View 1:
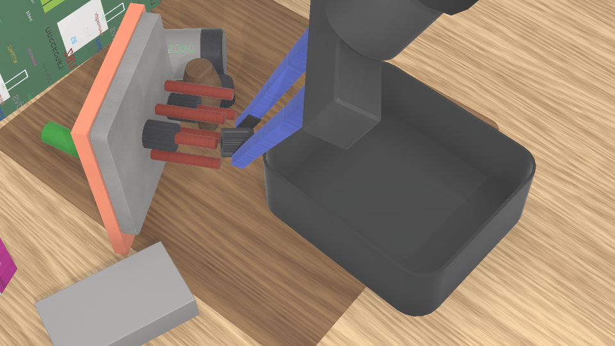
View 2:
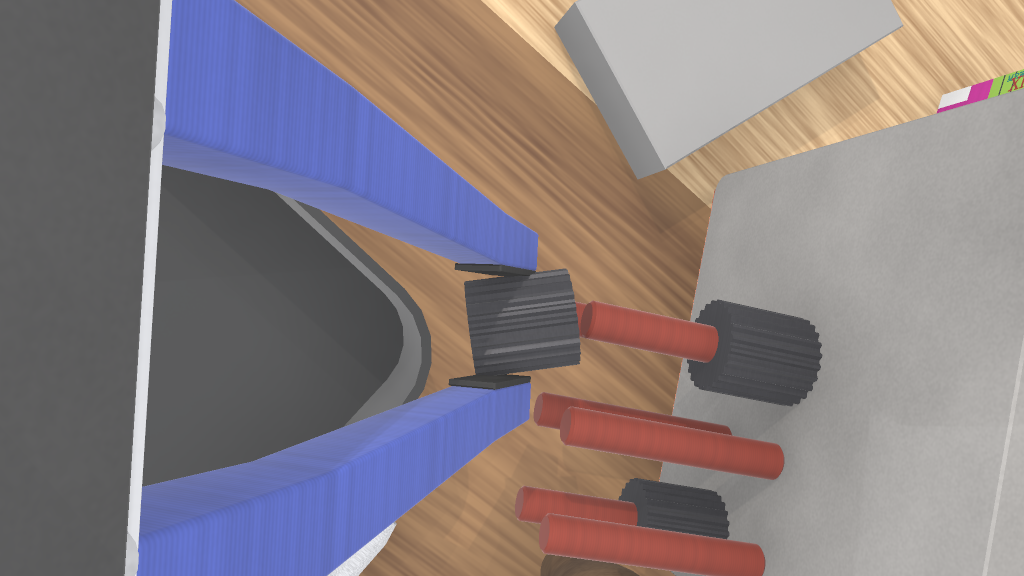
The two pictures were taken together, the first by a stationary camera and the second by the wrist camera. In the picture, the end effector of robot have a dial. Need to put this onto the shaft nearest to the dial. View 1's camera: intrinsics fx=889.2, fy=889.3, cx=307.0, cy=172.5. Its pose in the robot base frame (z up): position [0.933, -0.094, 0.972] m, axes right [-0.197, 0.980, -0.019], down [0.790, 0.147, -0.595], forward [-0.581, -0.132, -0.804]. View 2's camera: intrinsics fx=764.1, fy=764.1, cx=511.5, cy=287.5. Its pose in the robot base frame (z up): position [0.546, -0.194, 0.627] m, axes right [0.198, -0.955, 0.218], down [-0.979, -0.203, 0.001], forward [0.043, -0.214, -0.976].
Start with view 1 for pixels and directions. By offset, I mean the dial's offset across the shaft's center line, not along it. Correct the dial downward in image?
Yes

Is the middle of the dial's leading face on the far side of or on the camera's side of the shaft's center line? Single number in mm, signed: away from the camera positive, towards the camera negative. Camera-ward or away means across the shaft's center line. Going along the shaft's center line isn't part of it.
-1.8

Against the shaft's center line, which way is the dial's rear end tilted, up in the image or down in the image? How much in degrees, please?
Up, 8.4 degrees

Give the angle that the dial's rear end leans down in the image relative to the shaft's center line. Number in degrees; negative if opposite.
-8.4

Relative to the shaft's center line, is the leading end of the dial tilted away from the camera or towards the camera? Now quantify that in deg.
Towards, 20.4 degrees

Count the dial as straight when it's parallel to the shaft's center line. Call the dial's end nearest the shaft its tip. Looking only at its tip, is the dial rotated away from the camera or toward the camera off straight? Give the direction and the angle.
Toward the camera, 20.4°
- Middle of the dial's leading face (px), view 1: [221, 142]
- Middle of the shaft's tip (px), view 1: [216, 143]
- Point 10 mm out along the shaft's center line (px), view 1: [229, 145]
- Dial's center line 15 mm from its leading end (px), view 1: [242, 142]
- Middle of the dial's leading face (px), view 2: [572, 316]
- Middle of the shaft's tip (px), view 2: [586, 318]
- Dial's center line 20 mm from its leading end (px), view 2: [483, 328]
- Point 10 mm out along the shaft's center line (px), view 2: [544, 310]
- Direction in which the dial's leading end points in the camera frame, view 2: [0.99, -0.13, 0.03]
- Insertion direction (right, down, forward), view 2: [0.96, 0.20, 0.21]
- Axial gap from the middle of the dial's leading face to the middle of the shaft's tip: 4.1 mm
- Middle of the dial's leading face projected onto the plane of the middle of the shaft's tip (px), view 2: [589, 319]
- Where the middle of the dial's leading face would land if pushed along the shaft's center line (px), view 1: [216, 141]

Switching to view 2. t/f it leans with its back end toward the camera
false

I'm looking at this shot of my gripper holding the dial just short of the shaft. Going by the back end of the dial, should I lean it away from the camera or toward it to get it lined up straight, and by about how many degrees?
Toward the camera, 11.0°
